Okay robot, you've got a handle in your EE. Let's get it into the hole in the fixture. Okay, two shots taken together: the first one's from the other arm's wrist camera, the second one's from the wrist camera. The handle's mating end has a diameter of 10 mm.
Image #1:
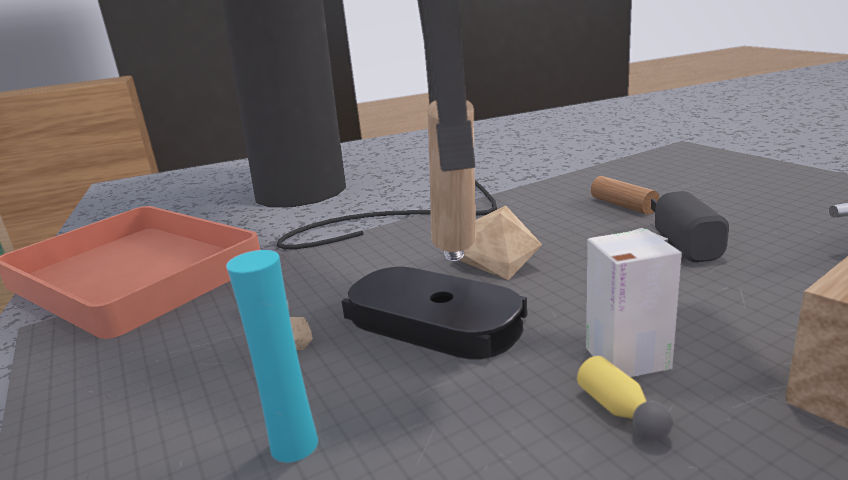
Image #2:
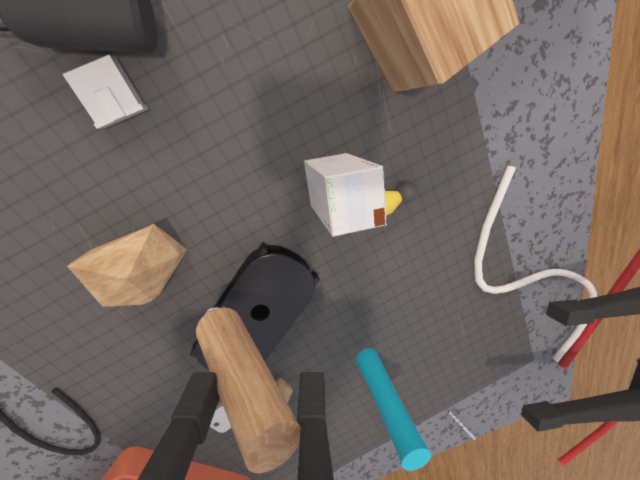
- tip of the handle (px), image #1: (454, 255)
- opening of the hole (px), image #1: (441, 297)
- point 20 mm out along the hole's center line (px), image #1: (438, 258)
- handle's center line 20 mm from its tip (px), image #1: (453, 224)
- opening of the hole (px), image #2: (260, 312)
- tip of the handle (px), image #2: (213, 315)
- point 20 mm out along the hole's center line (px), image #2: (261, 334)
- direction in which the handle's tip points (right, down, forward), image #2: [-0.51, -0.30, 0.81]
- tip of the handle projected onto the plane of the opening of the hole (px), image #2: (215, 304)
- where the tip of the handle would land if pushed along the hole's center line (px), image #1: (455, 273)

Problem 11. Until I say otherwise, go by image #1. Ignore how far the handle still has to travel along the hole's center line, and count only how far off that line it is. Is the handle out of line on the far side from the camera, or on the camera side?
On the far side from the camera, 24 mm.

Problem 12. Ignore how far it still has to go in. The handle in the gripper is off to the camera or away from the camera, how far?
Away from the camera, 24 mm.

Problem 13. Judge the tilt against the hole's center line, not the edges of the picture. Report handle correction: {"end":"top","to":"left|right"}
{"end":"top","to":"left"}

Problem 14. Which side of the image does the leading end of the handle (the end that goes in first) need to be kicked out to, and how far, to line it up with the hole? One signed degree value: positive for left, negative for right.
-2°

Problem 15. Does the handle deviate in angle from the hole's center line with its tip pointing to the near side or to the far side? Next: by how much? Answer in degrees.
19 degrees to the far side

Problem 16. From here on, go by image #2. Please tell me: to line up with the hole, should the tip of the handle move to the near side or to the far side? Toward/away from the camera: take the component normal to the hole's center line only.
far side

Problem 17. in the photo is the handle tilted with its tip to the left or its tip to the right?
left

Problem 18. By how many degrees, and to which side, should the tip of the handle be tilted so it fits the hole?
18° to the right
